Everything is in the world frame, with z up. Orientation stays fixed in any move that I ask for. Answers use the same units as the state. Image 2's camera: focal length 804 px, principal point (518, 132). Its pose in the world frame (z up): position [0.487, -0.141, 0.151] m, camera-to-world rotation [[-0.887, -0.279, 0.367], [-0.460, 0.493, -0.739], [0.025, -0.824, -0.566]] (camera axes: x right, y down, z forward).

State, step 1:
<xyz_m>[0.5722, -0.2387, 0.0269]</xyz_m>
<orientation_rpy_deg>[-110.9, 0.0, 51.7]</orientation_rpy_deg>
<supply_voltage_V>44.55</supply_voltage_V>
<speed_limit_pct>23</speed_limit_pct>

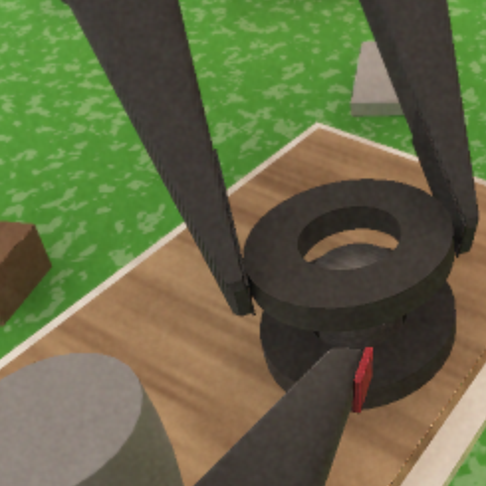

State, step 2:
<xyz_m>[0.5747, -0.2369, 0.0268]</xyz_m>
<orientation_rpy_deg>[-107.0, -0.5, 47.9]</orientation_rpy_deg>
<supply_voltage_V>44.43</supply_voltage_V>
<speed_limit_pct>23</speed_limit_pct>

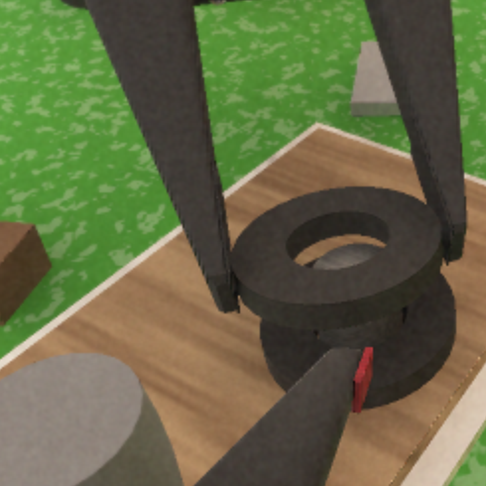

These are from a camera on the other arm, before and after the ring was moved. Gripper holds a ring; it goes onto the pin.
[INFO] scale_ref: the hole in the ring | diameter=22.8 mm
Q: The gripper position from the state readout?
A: [0.5747, -0.2369, 0.0268]

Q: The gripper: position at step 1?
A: [0.5722, -0.2387, 0.0269]

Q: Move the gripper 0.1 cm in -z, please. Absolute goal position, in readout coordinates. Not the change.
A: [0.5747, -0.2369, 0.0258]
